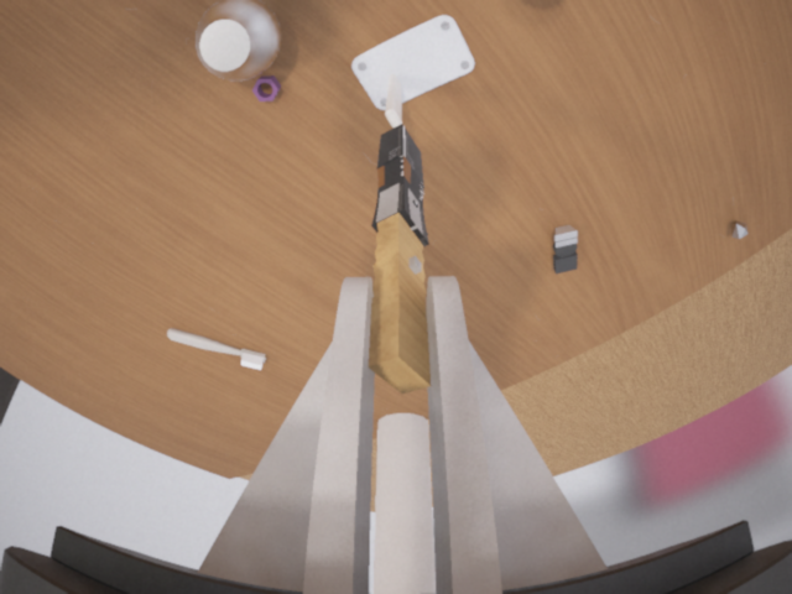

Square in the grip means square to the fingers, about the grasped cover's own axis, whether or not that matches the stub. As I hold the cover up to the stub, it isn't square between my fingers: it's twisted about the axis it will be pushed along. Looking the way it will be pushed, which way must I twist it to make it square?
Clockwise

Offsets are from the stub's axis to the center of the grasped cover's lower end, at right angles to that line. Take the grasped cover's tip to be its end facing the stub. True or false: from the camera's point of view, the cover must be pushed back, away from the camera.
False

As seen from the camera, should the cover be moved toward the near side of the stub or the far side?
near

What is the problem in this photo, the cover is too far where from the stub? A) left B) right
B

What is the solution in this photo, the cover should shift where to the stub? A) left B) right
A

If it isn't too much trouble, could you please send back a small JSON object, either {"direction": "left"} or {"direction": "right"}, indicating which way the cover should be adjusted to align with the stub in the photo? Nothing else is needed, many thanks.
{"direction": "left"}
